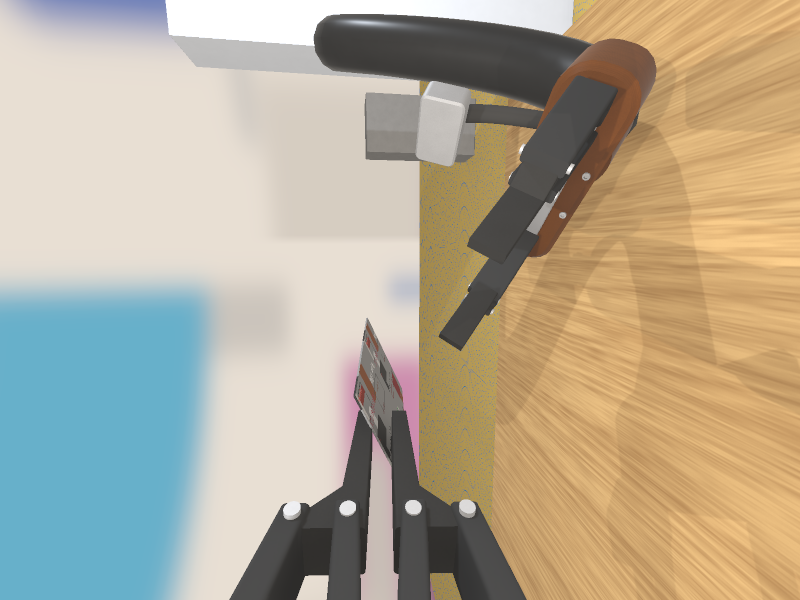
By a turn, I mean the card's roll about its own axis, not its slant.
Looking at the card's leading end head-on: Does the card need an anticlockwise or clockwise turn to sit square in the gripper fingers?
anticlockwise
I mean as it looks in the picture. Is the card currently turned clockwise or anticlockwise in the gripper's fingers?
anticlockwise
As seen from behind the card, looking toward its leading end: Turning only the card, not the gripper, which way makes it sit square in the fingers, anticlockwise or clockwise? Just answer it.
clockwise
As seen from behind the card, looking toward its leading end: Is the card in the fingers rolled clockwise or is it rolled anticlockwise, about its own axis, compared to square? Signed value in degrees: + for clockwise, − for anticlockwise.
-25
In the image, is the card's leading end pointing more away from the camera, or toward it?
away
